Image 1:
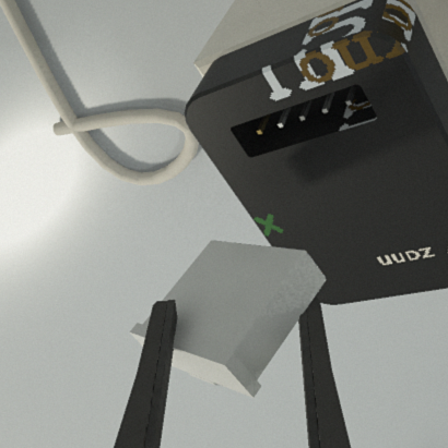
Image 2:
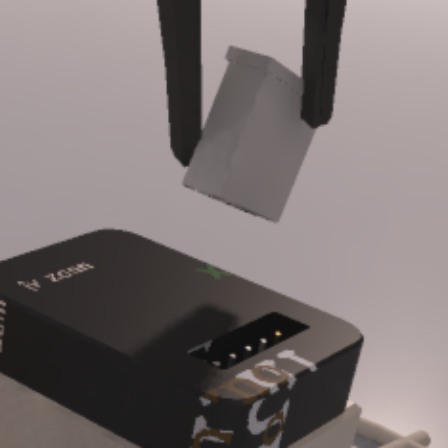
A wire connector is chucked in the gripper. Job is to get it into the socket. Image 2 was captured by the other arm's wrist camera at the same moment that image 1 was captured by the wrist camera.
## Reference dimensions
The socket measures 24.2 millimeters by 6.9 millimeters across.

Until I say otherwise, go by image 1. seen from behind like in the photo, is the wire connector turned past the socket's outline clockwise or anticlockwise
anticlockwise

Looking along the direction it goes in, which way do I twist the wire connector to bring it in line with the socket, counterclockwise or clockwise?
Twist it 2.5° clockwise.

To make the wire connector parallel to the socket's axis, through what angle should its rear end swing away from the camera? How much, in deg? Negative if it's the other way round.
-16.7

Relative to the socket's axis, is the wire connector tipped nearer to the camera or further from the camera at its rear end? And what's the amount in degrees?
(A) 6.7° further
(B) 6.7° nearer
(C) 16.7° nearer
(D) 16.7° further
D

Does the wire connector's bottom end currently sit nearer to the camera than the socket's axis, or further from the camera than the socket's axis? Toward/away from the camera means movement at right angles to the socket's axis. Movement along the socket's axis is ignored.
further

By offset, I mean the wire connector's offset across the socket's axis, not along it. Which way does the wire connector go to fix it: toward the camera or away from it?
Toward the camera, 16.9 mm.

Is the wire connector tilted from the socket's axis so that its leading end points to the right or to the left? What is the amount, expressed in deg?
15.3° right

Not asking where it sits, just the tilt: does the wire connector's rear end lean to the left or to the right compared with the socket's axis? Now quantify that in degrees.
15.3° left
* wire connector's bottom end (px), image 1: [265, 257]
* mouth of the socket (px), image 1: [300, 123]
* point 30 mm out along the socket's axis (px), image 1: [248, 256]
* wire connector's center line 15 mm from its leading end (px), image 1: [210, 329]
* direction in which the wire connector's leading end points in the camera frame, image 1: [0.58, -0.68, 0.45]
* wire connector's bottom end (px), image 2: [231, 205]
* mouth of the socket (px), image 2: [250, 339]
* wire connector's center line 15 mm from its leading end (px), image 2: [268, 112]
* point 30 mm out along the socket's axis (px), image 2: [292, 145]
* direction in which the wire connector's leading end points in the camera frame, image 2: [-0.35, 0.92, 0.17]
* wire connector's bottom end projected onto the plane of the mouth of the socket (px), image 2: [214, 291]
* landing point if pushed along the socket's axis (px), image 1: [286, 198]

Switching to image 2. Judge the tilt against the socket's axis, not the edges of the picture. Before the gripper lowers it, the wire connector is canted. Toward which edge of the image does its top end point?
Right

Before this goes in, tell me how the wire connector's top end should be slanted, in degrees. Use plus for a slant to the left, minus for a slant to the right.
+10.1°

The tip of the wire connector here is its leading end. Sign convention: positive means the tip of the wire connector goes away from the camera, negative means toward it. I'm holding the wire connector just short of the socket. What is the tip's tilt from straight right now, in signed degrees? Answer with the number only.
-20.2

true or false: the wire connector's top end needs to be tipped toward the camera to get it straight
true
